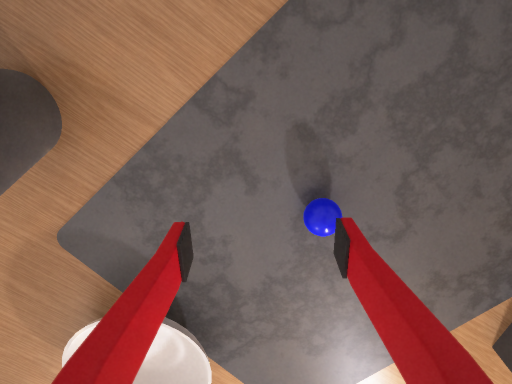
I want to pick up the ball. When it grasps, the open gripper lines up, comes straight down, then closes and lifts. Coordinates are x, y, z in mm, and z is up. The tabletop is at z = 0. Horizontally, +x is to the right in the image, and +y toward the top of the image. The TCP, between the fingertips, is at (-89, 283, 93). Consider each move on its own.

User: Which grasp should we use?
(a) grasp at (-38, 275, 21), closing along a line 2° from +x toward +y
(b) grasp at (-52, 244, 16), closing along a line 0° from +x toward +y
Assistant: (b)
